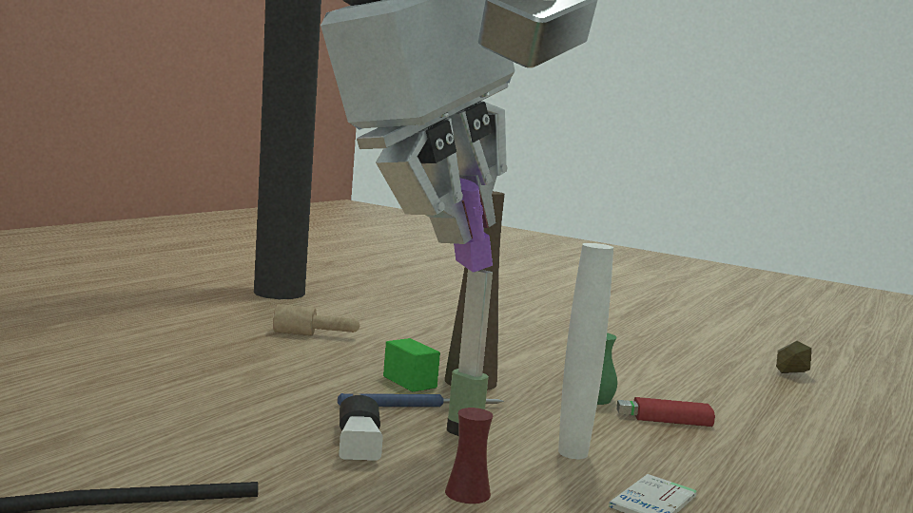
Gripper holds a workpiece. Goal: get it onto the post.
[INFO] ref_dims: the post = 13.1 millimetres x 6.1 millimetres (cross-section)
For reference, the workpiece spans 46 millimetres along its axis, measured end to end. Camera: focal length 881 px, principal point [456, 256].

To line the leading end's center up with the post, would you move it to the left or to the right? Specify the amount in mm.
right, 3.7 mm

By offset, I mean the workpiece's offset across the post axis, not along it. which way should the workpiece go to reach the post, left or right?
right

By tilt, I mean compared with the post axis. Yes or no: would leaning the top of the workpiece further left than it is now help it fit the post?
no

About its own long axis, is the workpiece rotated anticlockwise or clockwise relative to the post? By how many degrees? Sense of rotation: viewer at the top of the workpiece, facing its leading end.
clockwise, 24°

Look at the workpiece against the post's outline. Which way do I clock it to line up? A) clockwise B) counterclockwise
B

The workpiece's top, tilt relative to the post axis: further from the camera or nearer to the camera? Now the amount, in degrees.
nearer, 16°

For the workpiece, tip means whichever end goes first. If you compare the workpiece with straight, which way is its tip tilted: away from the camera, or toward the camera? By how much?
Away from the camera, 16 degrees

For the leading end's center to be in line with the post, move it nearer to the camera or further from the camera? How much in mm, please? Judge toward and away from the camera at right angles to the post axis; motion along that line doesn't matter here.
Hard to tell from this view: probably between 6.0 mm nearer and 7.0 mm further. I'd look again from closer, or from another side.

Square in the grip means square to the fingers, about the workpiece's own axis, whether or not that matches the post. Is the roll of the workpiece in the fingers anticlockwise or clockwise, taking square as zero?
clockwise
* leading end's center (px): [474, 263]
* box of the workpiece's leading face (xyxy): [455, 253, 493, 272]
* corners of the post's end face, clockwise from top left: [467, 268], [473, 267], [493, 272], [486, 273]
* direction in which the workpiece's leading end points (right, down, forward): [0.12, 0.89, 0.43]
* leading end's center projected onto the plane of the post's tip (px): [473, 268]
